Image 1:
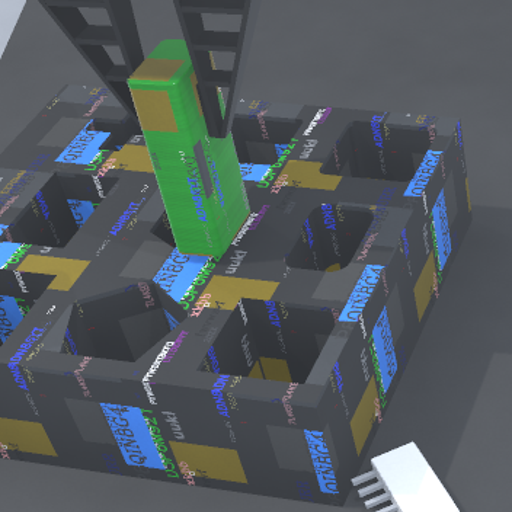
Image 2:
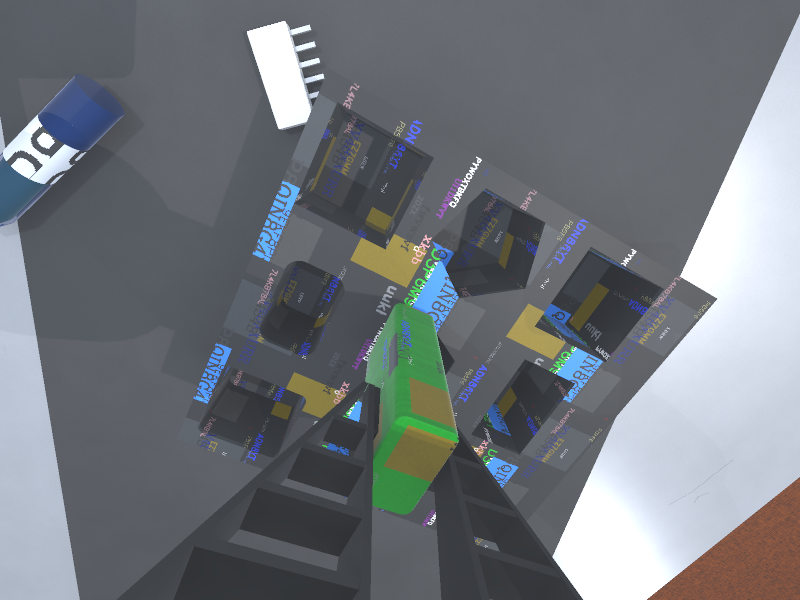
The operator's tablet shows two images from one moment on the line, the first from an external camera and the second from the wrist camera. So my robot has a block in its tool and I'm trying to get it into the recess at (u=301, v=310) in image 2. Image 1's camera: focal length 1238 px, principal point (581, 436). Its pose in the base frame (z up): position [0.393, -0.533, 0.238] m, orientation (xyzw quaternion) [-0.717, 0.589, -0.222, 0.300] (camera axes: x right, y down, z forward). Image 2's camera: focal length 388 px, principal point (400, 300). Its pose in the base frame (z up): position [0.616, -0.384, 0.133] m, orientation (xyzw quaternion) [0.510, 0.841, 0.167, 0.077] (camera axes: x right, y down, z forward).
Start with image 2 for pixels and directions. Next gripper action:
Swing the block's back end 3.0° toward the viewer, pivoting on its tip. Twist it 3.0° clockwise, as seen from its back end. Move the block 3.48 cm to the left and 0.36 cm toward the viewer. Then slide it straight in.
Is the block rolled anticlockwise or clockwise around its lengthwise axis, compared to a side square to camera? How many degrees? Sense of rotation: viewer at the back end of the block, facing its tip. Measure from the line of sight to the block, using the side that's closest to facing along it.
Clockwise, 26.6°
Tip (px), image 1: (215, 231)
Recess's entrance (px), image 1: (329, 236)
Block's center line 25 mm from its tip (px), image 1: (195, 159)
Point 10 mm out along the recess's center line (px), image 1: (323, 209)
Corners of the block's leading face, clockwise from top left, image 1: (208, 206), (252, 209), (222, 258), (175, 254)
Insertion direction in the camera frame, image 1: [0.04, 0.69, 0.72]
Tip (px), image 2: (400, 340)
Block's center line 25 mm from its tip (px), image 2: (401, 383)
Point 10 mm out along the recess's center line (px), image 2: (295, 322)
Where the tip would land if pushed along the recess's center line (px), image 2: (399, 337)
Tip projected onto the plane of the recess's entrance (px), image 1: (217, 237)
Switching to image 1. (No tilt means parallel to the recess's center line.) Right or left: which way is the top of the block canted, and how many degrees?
Right, 1.5 degrees
